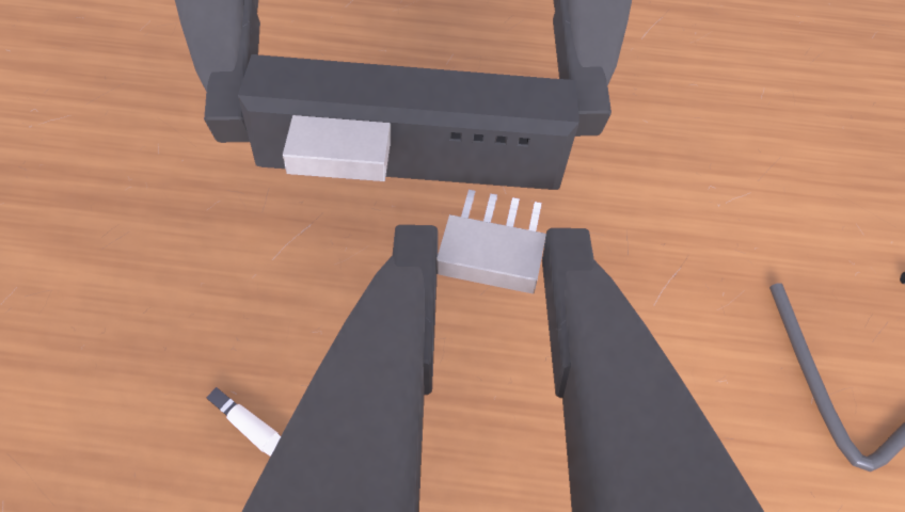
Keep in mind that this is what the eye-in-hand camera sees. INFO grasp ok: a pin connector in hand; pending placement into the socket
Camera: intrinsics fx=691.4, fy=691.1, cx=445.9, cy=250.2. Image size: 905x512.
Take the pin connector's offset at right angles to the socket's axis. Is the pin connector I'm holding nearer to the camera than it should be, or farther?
It's farther than it should be.
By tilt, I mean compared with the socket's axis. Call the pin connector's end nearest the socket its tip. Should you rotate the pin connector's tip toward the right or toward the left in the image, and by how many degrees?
Toward the left, 10°
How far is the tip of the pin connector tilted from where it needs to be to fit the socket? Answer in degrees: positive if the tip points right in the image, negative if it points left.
+10°
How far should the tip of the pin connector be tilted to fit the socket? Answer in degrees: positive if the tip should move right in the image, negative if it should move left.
-10°
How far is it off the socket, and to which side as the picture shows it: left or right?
3.6 mm to the right
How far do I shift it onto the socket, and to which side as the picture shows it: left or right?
3.6 mm to the left
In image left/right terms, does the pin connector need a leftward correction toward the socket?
Yes
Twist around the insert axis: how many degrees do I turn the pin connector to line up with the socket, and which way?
3°, clockwise
